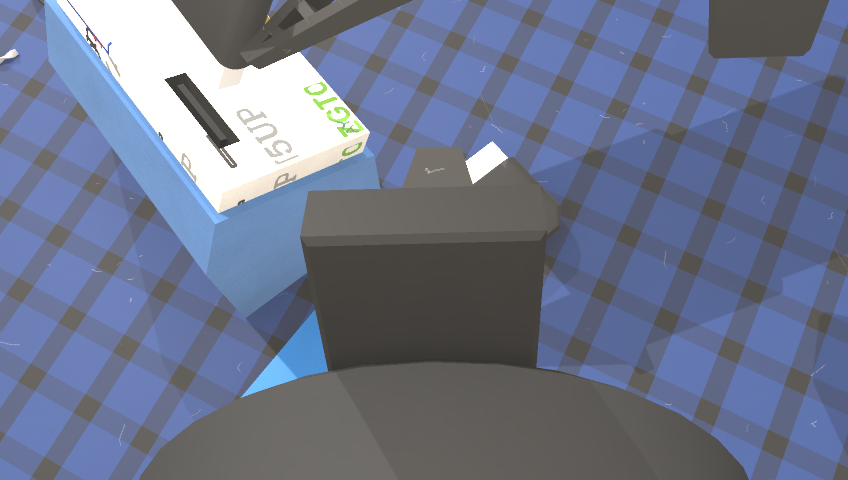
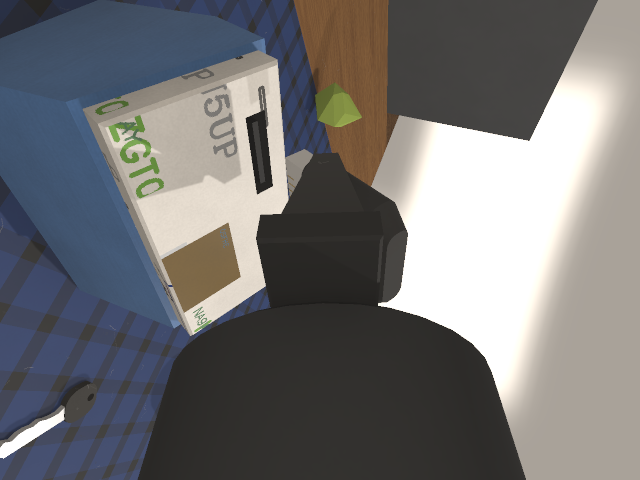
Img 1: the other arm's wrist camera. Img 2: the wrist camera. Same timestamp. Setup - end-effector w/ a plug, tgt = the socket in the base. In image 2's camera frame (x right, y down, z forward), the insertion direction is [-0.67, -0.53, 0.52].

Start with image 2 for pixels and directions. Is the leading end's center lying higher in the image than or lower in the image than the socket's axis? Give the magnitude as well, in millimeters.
Lower, 3.2 mm

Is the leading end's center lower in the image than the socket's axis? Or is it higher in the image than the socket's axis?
Lower

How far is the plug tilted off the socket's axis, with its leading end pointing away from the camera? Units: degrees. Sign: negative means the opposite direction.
+6

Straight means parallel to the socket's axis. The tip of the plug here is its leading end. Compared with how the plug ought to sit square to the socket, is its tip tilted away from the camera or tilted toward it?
Away from the camera

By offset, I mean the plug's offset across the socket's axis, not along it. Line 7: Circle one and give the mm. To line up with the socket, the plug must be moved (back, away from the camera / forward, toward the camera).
Forward, toward the camera, 3.8 mm

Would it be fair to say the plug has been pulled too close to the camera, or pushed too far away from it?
pushed
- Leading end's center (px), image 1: [199, 49]
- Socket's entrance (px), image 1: [201, 109]
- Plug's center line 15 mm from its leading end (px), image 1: [210, 9]
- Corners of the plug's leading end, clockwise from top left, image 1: [160, 13], [182, 9], [239, 84], [217, 90]
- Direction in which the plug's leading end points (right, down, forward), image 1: [-0.40, 0.55, 0.73]
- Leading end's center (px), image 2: [298, 194]
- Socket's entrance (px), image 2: [260, 155]
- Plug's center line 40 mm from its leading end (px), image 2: [385, 261]
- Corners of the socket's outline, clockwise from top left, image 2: [245, 117], [264, 109], [273, 186], [256, 194]
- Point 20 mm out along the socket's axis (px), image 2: [298, 181]
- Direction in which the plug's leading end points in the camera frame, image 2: [-0.61, -0.52, 0.60]
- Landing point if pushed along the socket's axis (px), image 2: [261, 167]
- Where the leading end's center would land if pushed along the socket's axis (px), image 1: [193, 98]

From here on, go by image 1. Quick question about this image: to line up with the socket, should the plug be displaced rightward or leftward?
It should be displaced rightward.
